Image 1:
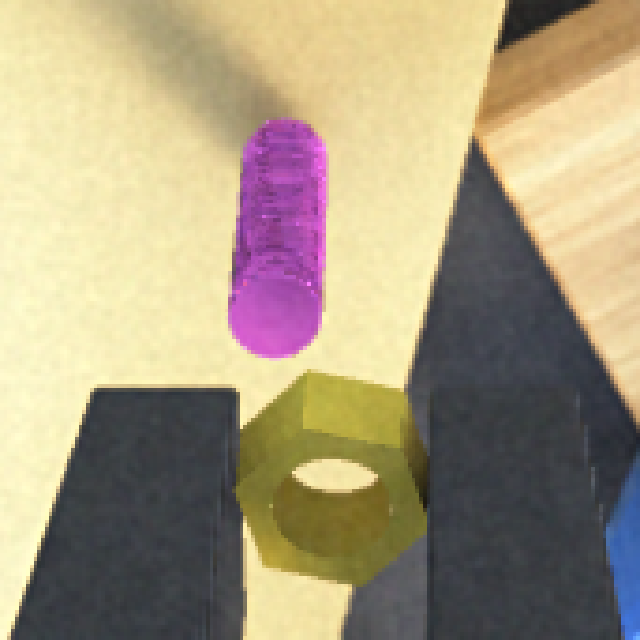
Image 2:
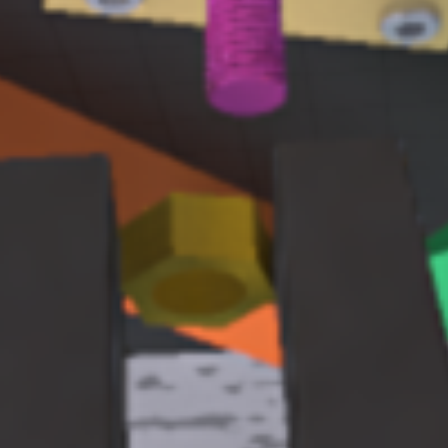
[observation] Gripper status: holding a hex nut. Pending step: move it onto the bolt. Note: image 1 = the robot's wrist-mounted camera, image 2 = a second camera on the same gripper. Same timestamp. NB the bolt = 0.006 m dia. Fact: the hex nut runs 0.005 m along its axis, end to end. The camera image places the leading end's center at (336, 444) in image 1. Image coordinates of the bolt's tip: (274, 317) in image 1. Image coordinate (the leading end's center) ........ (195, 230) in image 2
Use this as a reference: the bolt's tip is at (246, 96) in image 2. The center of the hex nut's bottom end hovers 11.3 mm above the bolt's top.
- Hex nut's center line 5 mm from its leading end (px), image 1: (332, 507)
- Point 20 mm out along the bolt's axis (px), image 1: (262, 516)
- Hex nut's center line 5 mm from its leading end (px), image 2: (199, 292)
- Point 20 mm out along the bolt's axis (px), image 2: (253, 353)
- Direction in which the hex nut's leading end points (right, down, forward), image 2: [-0.03, -0.81, 0.58]
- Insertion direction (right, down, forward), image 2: [0.01, -0.88, 0.47]
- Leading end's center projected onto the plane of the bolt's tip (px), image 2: (194, 88)
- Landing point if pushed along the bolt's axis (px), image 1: (338, 337)
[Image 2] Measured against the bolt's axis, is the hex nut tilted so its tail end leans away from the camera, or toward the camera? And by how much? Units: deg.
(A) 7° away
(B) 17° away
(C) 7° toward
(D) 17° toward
C
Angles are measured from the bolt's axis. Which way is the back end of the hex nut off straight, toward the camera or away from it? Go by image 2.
Toward the camera, by 7°.
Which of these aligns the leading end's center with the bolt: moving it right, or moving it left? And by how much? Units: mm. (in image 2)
3.9 mm right
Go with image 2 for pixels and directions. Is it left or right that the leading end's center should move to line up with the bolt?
Right
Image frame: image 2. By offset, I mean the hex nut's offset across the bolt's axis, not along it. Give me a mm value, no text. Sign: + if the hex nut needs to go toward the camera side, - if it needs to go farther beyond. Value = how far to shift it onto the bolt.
-1.4
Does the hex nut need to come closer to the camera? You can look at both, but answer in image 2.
No.
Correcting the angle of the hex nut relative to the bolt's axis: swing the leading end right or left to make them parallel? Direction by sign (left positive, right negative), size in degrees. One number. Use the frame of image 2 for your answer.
-2
